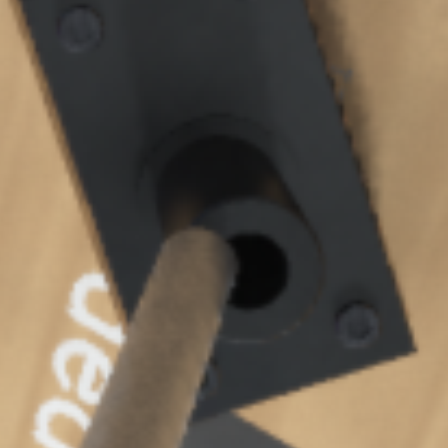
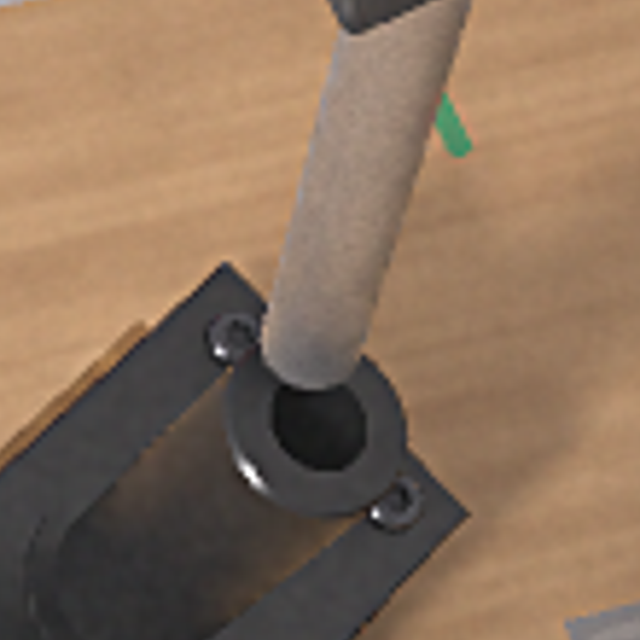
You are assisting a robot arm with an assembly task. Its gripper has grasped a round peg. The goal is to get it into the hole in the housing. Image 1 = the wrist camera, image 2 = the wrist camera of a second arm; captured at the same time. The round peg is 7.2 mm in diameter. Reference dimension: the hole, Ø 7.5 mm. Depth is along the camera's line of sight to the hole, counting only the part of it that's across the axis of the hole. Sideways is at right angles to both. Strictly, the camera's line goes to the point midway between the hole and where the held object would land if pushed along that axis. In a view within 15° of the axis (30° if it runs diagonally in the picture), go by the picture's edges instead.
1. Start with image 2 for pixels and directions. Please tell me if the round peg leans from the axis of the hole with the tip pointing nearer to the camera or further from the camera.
further
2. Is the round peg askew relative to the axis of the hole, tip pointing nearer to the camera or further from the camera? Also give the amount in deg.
7° further
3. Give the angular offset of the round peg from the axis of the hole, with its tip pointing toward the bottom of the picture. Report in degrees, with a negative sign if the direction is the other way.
14
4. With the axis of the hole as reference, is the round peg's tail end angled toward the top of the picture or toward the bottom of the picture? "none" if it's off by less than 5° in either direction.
up
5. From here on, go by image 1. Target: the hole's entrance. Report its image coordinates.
(249, 271)
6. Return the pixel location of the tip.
(197, 264)
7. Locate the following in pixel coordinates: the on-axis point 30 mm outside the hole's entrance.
(283, 355)
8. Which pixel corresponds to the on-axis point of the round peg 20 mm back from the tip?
(163, 358)
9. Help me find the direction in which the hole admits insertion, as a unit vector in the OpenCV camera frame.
[0.02, -0.16, 0.99]
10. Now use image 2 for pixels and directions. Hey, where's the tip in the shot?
(311, 344)
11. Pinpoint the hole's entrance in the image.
(319, 421)
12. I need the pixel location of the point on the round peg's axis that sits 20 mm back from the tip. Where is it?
(352, 197)
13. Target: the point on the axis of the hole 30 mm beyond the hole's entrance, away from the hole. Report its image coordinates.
(509, 253)
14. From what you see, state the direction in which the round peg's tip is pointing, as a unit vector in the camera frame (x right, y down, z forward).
[-0.13, 0.51, 0.85]
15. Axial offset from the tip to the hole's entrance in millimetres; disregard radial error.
2.2 mm
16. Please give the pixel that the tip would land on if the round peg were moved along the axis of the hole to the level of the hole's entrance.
(299, 355)
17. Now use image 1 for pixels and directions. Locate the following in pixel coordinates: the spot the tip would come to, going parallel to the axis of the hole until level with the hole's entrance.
(196, 259)
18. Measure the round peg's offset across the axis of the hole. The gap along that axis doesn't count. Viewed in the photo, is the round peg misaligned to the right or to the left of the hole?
Left
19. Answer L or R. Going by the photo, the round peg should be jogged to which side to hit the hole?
R
